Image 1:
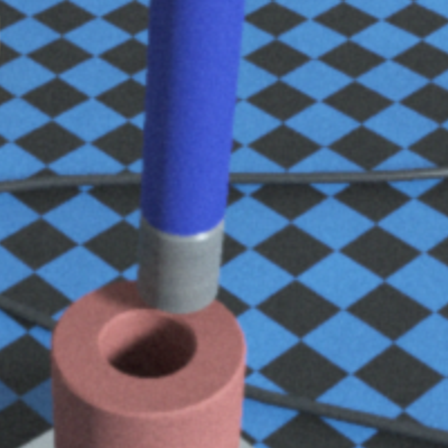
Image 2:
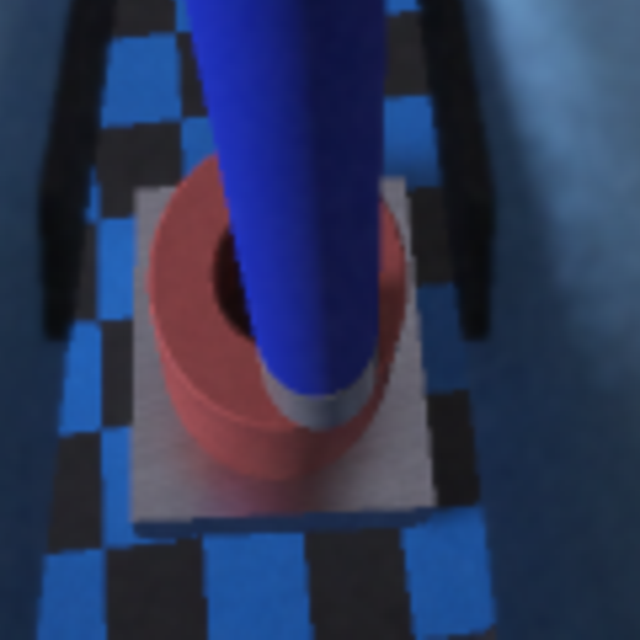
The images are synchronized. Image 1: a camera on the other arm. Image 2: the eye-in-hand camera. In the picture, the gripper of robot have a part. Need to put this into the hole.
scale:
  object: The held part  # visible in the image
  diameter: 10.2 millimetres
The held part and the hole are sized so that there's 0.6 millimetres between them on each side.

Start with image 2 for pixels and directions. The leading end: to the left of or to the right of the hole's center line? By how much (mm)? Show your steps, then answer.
Leading end at (319, 362), hole at (277, 272)
Gap along the axis ≈ 1.9 mm
Pushed straight in, it lands at (319, 367)
Its miss has a component of 40.0 px to the right
Scale that way ≈ 11.05 px/mm
Offset = 40.0 / 11.05 = 3.6 mm
So: Right, 3.6 mm
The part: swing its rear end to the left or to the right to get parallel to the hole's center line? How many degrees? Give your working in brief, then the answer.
Leading end at (319, 362)
50 mm back along its center line: (303, 186)
If it were straight, that would be at (338, 187)
The difference has a component of 34.4 px to the left
At about 15.4 px/mm, that's 34.4 / 15.4 = 2.2 mm
Its rear end leans asin(2.2 / 50) = 3° that way, so its leading end points to the right
So: Right, 3°
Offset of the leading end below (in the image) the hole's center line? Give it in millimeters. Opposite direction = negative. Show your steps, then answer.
Leading end at (319, 362), hole at (277, 272)
Gap along the axis ≈ 1.9 mm
Pushed straight in, it lands at (319, 367)
Its miss has a component of 95.2 px toward the bottom of the picture
Scale that way ≈ 12.66 px/mm
Offset = 95.2 / 12.66 = 7.5 mm
So: 7.5
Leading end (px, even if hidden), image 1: (176, 290)
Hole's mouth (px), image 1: (147, 342)
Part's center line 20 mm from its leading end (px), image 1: (185, 169)
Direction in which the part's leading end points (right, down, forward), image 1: [0.02, 0.75, 0.67]
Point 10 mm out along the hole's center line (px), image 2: (278, 241)
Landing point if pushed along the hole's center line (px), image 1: (176, 301)
